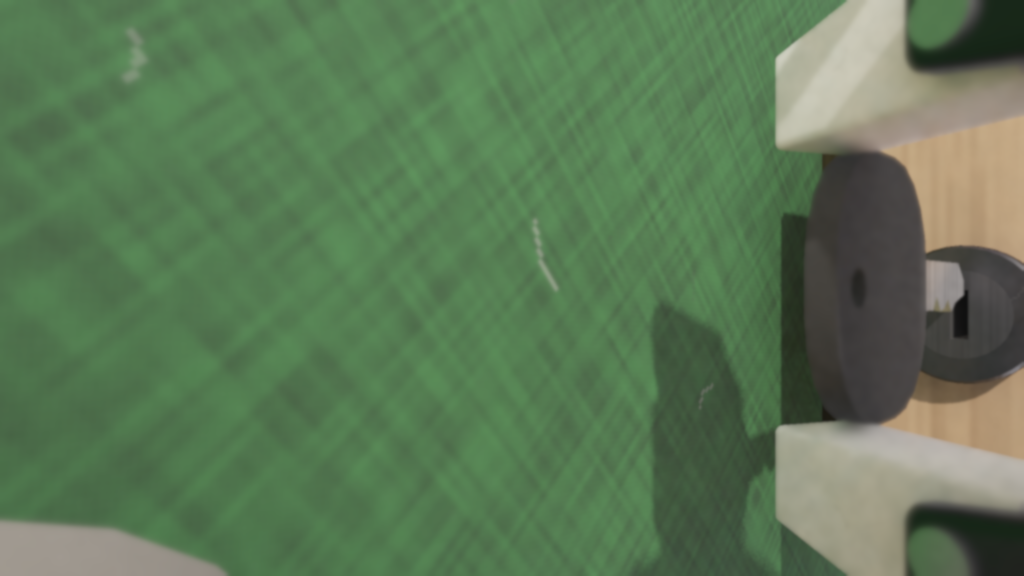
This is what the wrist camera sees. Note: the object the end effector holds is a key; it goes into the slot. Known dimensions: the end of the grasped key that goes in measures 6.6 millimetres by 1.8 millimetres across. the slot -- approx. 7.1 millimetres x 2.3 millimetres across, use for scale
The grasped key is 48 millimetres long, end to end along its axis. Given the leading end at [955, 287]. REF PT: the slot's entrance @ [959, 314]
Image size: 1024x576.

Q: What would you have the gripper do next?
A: Move the key 4 mm down in the image. Then slide it straight in.
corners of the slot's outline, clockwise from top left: [949, 289], [968, 289], [968, 339], [949, 338]
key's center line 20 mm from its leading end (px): [912, 287]
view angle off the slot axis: 12 degrees
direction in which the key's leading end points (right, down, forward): [0.73, 0.00, 0.69]

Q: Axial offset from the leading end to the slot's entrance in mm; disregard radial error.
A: Unclear from nearly end-on: about 0 to 8 mm. A side view would help.
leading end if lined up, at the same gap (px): [955, 314]
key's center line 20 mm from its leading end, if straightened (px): [912, 287]
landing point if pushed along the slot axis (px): [959, 287]
